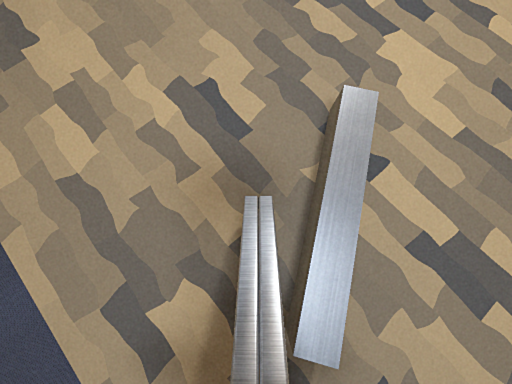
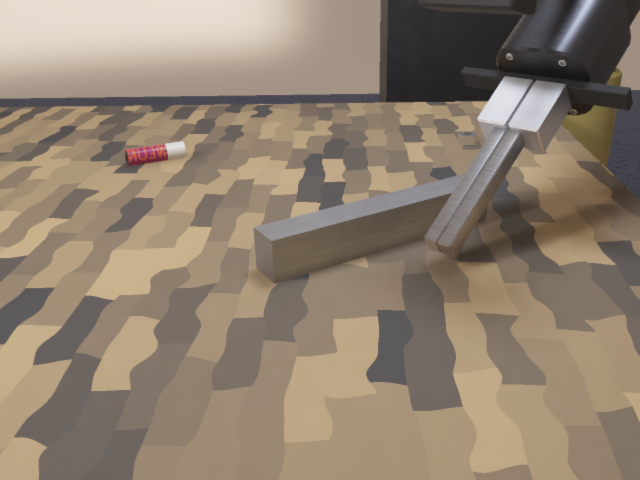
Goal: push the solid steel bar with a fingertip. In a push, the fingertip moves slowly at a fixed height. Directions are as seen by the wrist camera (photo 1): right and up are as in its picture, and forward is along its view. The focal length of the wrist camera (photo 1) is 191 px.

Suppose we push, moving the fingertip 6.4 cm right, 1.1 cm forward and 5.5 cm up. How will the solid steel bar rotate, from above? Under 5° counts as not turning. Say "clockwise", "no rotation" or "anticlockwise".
clockwise

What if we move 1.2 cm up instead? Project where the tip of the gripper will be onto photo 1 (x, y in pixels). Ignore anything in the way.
(259, 184)

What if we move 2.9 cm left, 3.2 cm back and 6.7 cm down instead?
(199, 344)
